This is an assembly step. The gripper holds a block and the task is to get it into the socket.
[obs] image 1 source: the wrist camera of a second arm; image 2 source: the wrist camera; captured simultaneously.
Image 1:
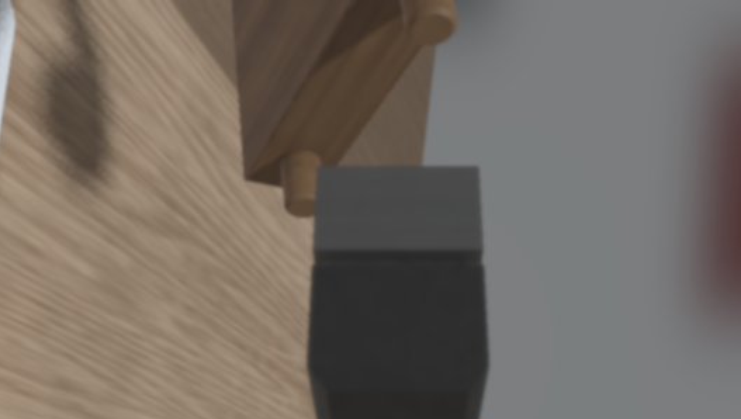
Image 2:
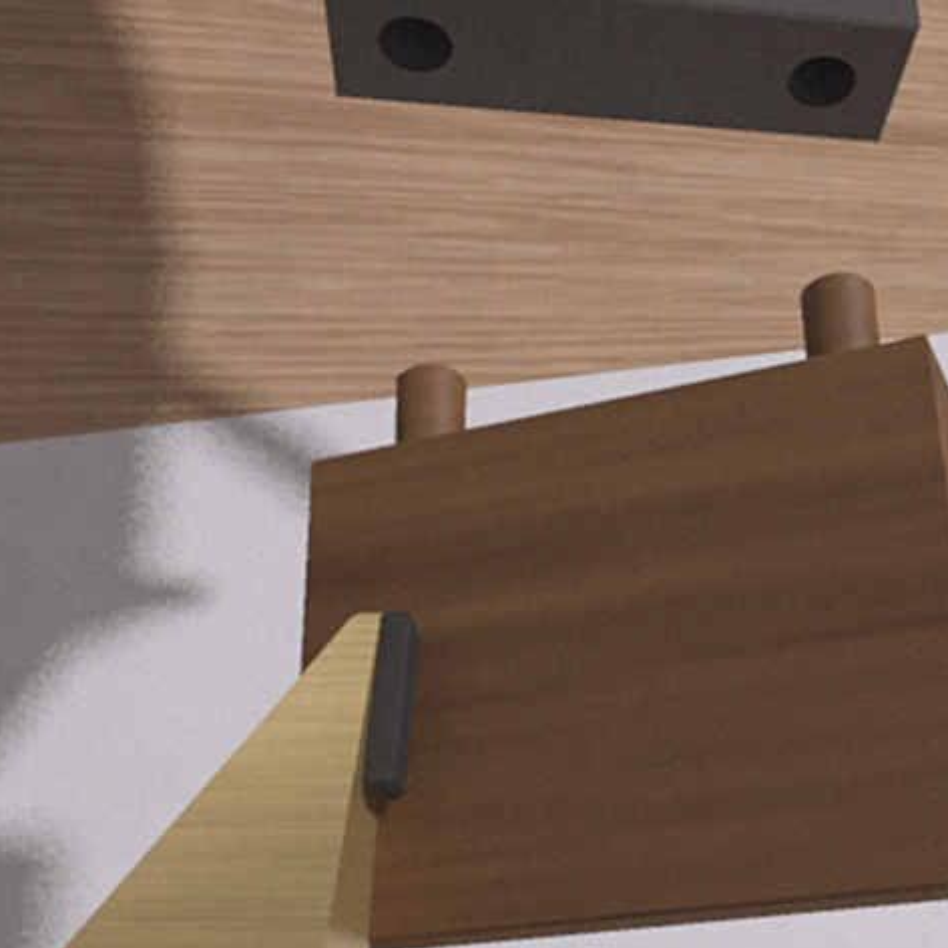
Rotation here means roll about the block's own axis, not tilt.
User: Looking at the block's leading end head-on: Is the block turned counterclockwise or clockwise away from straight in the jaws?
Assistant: Clockwise
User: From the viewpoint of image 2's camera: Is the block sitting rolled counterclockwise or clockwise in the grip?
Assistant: Counterclockwise
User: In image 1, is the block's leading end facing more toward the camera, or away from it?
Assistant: Toward
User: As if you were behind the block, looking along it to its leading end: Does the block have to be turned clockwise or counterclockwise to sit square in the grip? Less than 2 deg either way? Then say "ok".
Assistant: Clockwise
